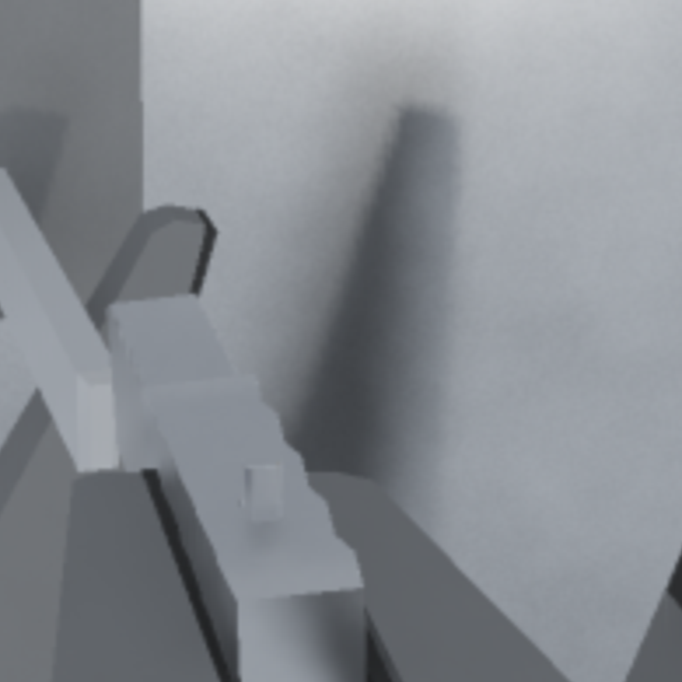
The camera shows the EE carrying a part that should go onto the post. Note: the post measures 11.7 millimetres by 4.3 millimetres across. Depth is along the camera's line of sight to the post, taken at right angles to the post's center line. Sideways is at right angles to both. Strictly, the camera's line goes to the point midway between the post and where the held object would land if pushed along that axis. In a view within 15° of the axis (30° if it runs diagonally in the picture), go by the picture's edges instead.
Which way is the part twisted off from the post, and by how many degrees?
Counterclockwise, 2°

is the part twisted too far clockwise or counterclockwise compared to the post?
counterclockwise

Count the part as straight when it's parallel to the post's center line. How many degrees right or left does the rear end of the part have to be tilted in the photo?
4° right.

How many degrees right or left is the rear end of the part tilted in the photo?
4° left.

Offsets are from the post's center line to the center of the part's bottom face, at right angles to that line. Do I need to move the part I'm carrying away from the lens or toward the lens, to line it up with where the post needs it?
I need to move it away from the lens.

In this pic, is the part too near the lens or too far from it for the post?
Too near

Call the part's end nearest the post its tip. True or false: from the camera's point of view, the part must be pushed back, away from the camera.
True

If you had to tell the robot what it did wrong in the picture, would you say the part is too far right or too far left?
I'd say it's too far right.

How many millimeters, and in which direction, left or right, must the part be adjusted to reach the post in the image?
7.3 mm, left

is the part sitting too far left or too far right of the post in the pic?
too far right

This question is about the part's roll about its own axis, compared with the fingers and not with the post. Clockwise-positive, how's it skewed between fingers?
-8°
